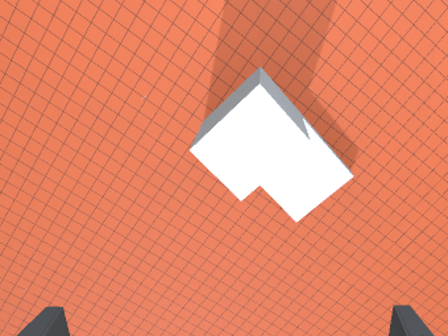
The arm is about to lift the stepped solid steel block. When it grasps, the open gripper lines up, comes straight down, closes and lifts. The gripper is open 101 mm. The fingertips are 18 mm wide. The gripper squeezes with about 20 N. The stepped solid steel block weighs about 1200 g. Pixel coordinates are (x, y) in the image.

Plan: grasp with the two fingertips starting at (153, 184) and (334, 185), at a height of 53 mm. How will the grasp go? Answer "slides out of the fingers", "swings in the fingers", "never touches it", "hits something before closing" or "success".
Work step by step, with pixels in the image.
Way in: clear.
The fingers overlap it by 10 mm from their tips.
They meet a corner or a slope.
That's too steep for friction to hold.
Answer: slides out of the fingers
